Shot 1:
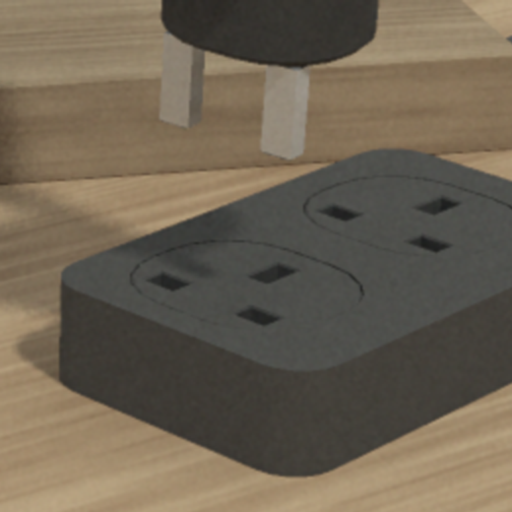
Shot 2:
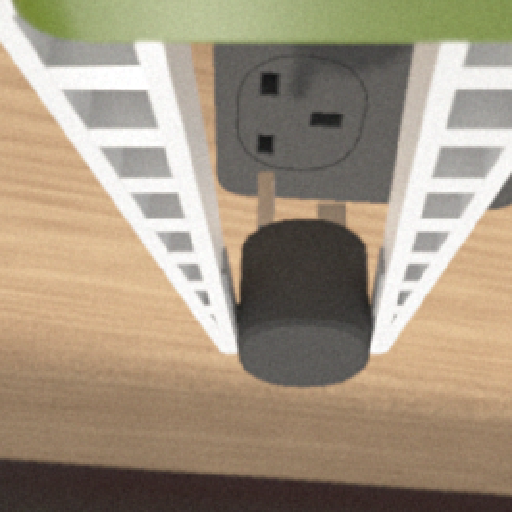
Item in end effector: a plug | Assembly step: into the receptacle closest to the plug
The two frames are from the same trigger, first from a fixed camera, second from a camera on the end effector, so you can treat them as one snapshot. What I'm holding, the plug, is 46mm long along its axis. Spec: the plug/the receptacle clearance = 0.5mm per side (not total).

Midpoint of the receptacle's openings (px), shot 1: (246, 283)
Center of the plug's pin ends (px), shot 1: (261, 123)
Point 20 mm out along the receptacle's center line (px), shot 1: (251, 181)
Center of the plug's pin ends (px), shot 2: (303, 206)
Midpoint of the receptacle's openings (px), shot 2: (300, 118)
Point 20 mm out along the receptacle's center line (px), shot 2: (301, 171)
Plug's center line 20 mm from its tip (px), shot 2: (303, 268)
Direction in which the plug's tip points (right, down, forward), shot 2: [0.00, -0.93, 0.38]
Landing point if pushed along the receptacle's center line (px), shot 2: (301, 121)
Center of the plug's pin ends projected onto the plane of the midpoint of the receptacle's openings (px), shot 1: (252, 284)

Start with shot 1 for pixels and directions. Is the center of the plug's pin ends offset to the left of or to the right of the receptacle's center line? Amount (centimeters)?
Right, 0.12 cm

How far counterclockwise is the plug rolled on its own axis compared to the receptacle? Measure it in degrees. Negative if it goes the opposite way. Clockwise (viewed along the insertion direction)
6

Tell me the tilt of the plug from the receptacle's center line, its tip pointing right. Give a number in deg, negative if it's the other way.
-1

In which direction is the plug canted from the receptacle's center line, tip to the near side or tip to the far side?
Far side

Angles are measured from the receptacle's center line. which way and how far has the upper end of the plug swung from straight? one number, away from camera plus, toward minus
-2°
